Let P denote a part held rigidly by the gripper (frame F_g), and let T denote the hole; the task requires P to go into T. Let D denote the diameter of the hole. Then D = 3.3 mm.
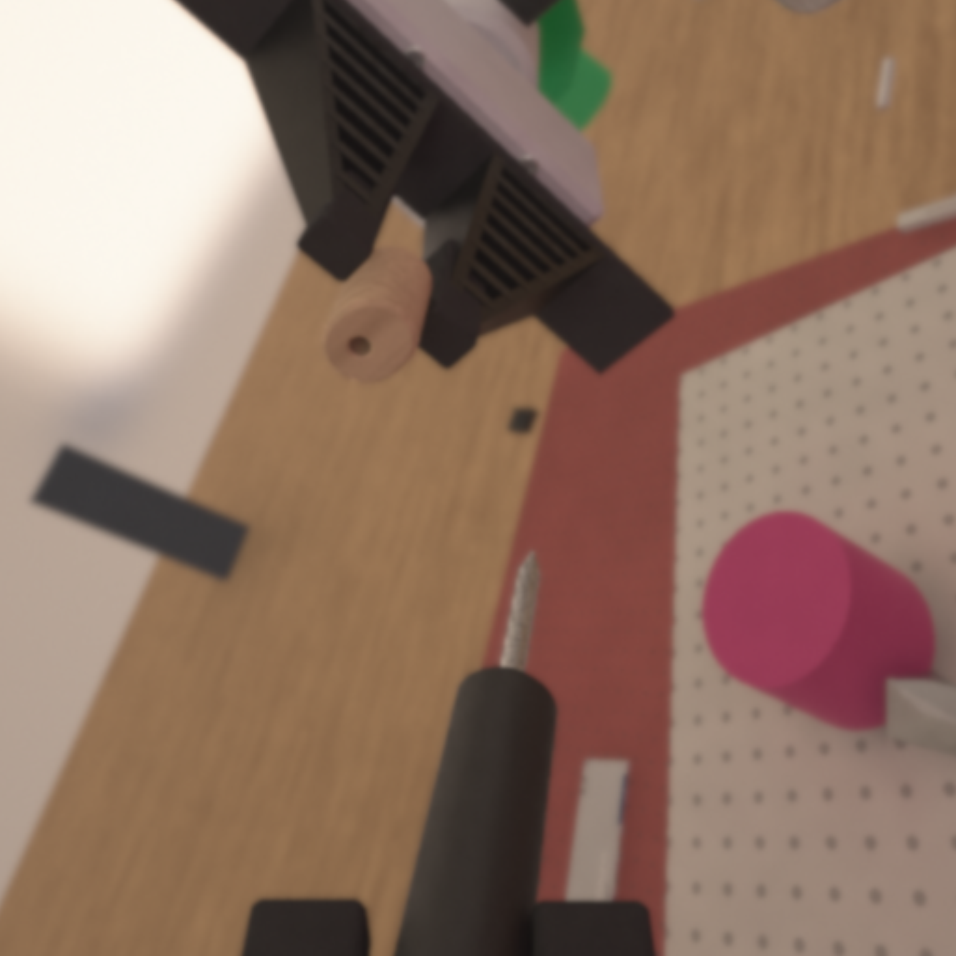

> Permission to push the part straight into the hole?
No. Swing the part's tail end 7° right and 4° farther from the camera, pivoting on its tip. Move the part 28.6 mm left and 15.9 mm closer to the camera. Then push it straight in.
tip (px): (532, 552)
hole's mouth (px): (359, 347)
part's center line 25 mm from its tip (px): (507, 700)
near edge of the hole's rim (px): (360, 338)
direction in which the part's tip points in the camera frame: [0.18, -0.39, 0.90]
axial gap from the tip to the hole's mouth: 18.8 mm
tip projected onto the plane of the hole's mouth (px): (534, 463)
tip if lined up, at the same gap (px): (332, 426)
